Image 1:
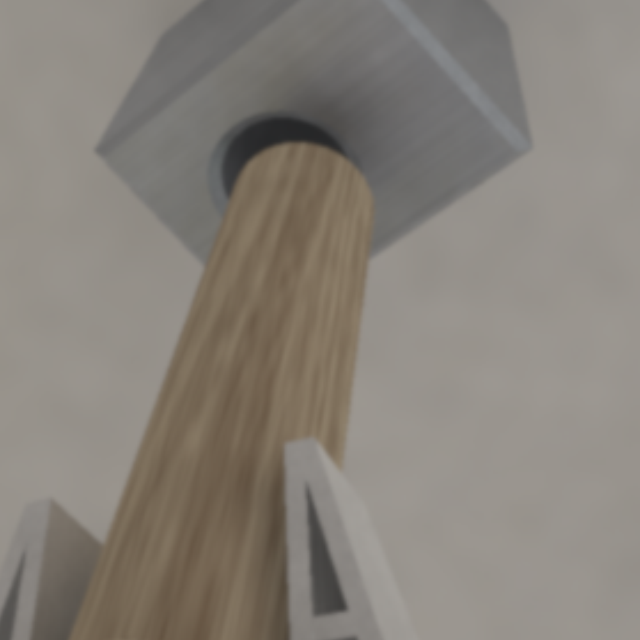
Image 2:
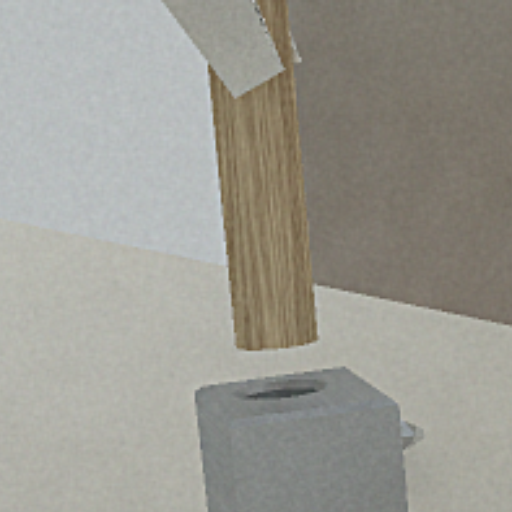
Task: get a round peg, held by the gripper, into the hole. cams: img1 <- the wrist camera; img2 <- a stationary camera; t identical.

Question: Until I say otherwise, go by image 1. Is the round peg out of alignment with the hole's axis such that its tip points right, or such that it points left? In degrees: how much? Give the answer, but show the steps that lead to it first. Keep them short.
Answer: Tip at x=302, y=207
50 mm back along its center line: x=236, y=480
If it were straight, that would be at x=251, y=477
The difference has a component of 14.2 px left
At about 11.32 px/mm, that's 14.2 / 11.32 = 1.3 mm
Its rear end leans asin(1.3 / 50) = 1° that way, so its tip points right
Answer: Right, 1°

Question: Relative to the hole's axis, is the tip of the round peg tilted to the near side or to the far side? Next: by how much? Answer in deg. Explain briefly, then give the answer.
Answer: If it were straight, the round peg would be seen about 29° from end-on
It's seen about 30° from end-on
Its rear end leans 30 - 29 = 1° to the far side, so its tip points to the near side
Answer: Near side, 1°

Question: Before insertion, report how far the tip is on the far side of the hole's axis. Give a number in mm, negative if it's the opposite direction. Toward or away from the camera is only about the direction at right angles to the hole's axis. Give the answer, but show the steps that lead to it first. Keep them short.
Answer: Image 1: tip at x=302, y=207, hole at x=284, y=183
Image 2: tip at x=277, y=343, hole at x=280, y=389
Let g be the gap along the axis, d the offset away from image 1's camera, and s the offset to the right in image 1
s ≈ 3.0 mm
In image 1 it looks 2.4 mm out along the axis: 0.47 g + 0.88 d - 0.02 s = 2.4
In image 2 it looks 10.1 mm out along the axis: 0.98 g + 0.12 d - 0.13 s = 10.1
Solving: g = 11.1 mm, d = -3.1 mm
Answer: -3.1
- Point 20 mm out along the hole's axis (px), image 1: x=267, y=258
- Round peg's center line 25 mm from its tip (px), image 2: x=266, y=229
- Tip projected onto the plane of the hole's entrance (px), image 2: x=282, y=392
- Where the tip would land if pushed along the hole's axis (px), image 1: x=310, y=168
